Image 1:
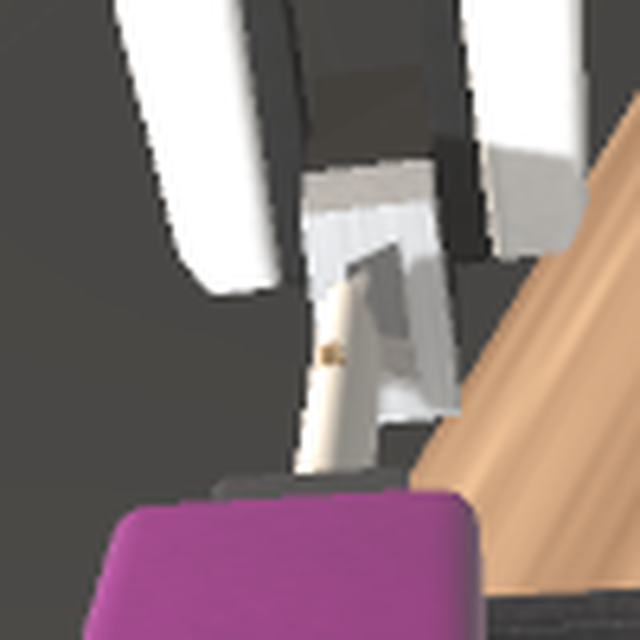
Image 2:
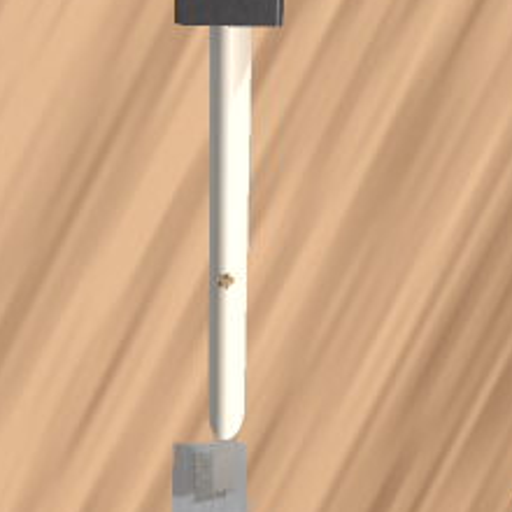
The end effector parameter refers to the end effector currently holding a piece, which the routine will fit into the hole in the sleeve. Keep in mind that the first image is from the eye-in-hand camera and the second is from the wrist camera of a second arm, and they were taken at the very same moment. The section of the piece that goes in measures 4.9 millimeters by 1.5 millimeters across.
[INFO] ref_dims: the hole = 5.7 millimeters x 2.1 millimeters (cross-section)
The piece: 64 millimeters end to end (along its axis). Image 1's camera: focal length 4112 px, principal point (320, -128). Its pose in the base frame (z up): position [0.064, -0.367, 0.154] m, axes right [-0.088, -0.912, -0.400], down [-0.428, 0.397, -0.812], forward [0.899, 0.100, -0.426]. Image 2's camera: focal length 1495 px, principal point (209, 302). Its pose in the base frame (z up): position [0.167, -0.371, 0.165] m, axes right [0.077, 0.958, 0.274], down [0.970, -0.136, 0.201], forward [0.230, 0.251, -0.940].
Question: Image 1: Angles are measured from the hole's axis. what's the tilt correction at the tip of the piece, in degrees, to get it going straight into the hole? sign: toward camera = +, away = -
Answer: +4°
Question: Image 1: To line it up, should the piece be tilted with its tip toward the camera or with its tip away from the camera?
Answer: Tilt it 4° with its tip toward the camera.
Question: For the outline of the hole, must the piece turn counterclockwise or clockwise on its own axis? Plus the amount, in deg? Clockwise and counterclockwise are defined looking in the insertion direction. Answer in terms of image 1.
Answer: Counterclockwise, 3°
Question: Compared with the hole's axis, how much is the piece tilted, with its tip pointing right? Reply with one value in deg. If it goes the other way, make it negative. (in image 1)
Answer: 1
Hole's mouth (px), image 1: (380, 315)
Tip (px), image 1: (353, 330)
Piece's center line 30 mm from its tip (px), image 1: (326, 553)
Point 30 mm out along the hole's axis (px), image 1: (371, 592)
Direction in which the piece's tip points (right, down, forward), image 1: [0.04, -0.13, 0.99]
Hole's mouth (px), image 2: (209, 478)
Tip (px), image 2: (225, 471)
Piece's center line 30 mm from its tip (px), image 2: (230, 74)
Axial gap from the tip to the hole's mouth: 0 mm
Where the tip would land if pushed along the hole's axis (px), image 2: (225, 475)
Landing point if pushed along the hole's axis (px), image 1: (353, 328)
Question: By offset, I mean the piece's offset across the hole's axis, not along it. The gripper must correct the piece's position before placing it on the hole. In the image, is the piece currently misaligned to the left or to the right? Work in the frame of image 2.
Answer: To the right
